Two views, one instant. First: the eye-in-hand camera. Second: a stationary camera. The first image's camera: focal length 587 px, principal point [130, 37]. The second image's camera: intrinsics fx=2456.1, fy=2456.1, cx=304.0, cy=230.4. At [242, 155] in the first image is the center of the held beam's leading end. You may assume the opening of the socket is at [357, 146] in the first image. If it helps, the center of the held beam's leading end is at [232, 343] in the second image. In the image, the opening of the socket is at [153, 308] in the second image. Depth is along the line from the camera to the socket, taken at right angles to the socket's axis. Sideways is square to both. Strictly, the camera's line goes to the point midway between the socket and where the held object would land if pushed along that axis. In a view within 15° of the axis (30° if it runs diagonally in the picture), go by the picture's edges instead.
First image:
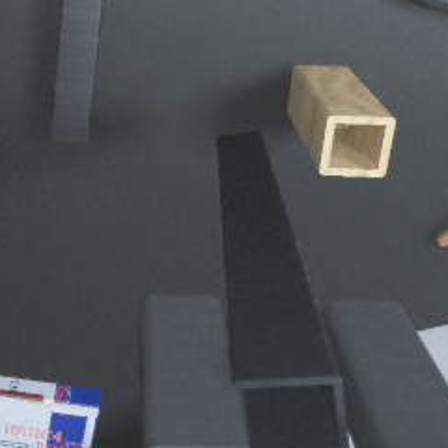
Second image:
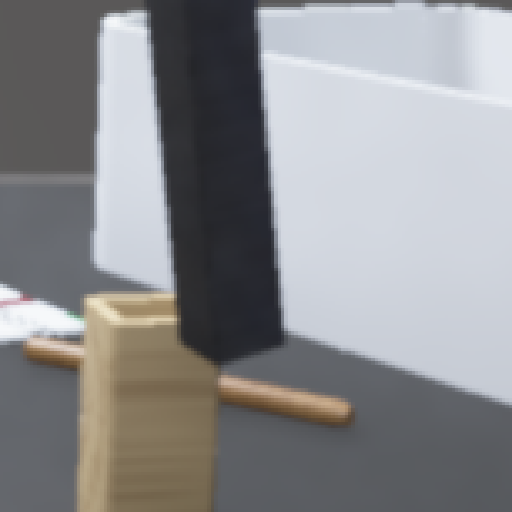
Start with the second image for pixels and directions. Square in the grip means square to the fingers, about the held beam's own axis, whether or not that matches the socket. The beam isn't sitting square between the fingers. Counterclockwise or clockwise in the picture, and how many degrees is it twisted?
Counterclockwise, 10.7°
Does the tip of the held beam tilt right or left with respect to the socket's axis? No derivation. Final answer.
right
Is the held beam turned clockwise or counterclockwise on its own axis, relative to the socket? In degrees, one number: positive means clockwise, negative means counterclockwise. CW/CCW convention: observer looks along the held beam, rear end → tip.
-11.5
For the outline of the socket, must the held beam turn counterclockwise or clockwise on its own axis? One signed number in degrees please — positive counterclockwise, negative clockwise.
-11.5
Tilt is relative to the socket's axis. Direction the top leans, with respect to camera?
Toward the camera.
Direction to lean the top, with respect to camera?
Away from the camera.
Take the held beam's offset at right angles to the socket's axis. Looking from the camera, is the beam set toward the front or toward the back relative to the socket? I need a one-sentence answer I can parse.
It is set toward the front.
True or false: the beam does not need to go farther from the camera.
False
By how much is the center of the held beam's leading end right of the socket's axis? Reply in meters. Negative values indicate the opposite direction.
0.0101
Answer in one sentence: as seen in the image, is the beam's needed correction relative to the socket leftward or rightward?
Its needed correction is leftward.
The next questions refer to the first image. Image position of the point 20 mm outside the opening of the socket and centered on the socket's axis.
[394, 199]
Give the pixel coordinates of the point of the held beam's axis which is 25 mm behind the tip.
[250, 203]
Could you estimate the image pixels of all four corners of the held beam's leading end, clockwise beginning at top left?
[216, 135], [262, 130], [268, 174], [222, 179]
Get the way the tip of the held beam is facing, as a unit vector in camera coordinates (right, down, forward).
[0.12, -0.14, 0.98]
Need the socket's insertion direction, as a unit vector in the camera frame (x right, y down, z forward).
[0.02, -0.32, 0.95]
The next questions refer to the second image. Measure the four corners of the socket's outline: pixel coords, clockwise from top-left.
[100, 300], [181, 297], [206, 316], [123, 319]
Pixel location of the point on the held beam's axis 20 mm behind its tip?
[217, 187]
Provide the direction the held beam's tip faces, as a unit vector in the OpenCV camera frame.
[0.08, 0.93, 0.35]
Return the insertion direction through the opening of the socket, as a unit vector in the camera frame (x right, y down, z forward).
[-0.05, 0.98, 0.19]
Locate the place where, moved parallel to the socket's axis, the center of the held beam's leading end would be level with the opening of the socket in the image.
[231, 355]
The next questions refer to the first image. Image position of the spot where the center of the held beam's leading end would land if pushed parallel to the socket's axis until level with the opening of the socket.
[240, 151]
